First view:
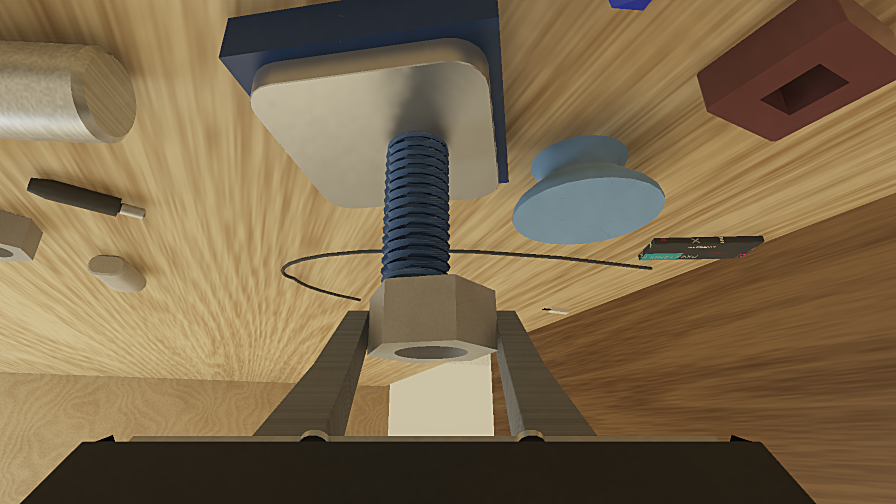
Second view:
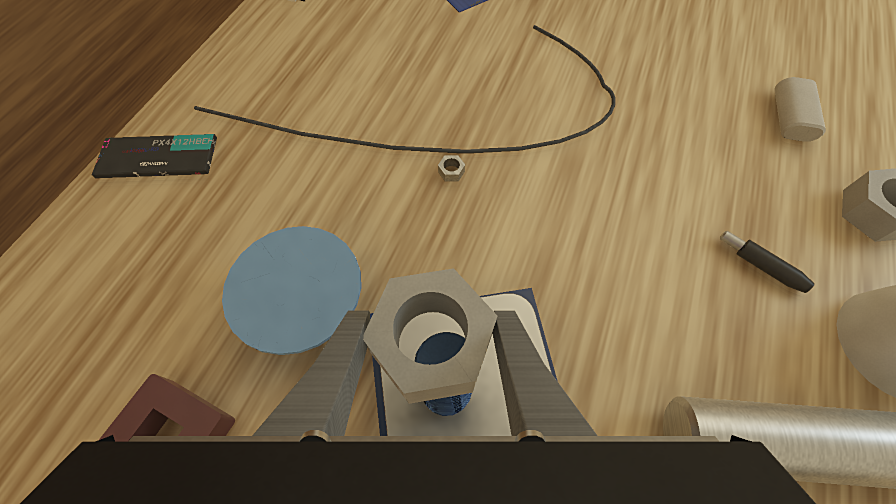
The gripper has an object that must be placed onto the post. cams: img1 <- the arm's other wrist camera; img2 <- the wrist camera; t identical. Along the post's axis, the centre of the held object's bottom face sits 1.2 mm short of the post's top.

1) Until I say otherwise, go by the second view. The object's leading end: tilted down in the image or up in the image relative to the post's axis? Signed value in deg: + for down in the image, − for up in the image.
0
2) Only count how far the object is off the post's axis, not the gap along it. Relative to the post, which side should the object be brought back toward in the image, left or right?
Right
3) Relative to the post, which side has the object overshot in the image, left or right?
Left
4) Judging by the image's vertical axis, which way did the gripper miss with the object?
Up
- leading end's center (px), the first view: (431, 293)
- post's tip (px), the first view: (415, 284)
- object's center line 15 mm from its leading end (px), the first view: (431, 345)
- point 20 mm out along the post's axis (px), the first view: (414, 356)
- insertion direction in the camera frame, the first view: [-0.01, -0.92, 0.39]
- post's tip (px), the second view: (446, 362)
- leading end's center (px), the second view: (432, 344)
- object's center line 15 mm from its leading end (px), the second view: (430, 329)
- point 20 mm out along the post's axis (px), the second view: (446, 344)
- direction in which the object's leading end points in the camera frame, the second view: [0.01, 0.46, 0.89]
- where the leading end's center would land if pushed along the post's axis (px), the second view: (432, 345)
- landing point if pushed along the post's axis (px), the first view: (431, 289)
